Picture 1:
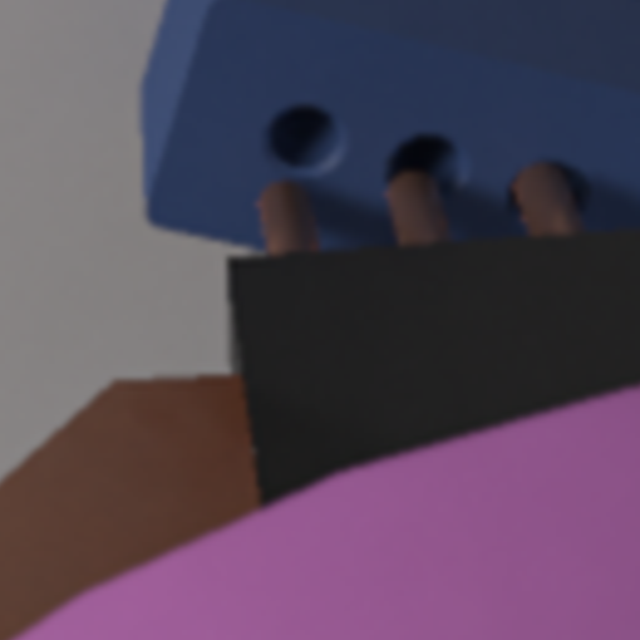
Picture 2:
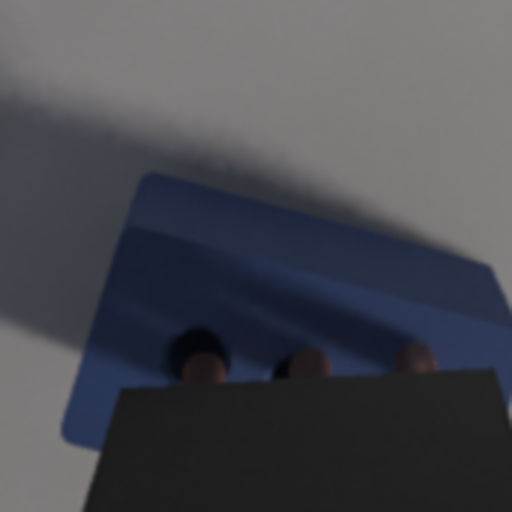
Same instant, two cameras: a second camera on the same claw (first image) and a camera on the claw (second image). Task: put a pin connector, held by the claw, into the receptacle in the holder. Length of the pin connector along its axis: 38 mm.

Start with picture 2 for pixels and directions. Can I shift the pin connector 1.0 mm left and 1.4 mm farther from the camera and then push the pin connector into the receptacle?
No. Roll the pin connector 18° clockwise, as seen from its rear end. Then make that move, and guide it straight in.
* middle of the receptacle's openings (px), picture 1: (427, 169)
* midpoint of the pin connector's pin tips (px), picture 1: (412, 193)
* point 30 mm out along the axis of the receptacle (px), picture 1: (494, 454)
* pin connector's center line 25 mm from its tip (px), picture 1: (474, 423)
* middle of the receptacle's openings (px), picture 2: (297, 386)
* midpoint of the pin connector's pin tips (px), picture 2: (310, 368)
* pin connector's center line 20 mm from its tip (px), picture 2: (310, 493)
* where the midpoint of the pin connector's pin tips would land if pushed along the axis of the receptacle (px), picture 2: (310, 366)
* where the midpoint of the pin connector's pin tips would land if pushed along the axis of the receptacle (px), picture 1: (411, 190)
